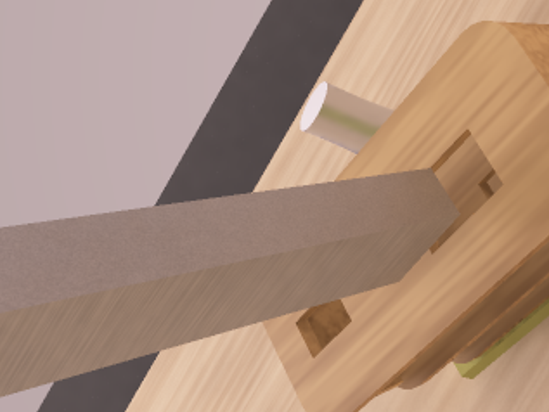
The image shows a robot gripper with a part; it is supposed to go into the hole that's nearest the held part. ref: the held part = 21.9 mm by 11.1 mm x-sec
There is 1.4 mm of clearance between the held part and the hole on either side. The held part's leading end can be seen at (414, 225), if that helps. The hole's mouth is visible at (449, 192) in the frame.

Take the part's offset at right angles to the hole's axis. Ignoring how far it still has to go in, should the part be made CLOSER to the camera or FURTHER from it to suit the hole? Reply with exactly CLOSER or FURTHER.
CLOSER
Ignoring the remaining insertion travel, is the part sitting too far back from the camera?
Yes.
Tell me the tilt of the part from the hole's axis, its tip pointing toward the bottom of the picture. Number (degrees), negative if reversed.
+1.2
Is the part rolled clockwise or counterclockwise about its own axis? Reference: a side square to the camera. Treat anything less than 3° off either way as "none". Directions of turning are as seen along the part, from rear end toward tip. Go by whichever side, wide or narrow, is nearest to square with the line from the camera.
Counterclockwise
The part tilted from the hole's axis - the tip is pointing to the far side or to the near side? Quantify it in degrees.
0.6° to the near side
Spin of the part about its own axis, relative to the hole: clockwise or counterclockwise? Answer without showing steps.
Counterclockwise
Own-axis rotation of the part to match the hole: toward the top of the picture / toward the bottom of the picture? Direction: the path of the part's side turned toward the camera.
Down
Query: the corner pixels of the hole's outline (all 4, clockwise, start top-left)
(467, 128), (503, 184), (432, 254), (400, 199)
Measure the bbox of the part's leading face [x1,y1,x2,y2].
[372, 167, 460, 281]
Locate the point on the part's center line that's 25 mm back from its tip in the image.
(306, 249)
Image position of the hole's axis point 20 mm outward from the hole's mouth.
(374, 207)
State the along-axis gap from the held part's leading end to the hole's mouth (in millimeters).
9.3
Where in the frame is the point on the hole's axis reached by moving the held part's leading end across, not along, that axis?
(416, 199)
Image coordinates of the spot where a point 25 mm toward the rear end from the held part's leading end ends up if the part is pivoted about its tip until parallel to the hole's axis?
(307, 252)
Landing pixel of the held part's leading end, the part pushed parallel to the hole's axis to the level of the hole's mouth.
(447, 217)
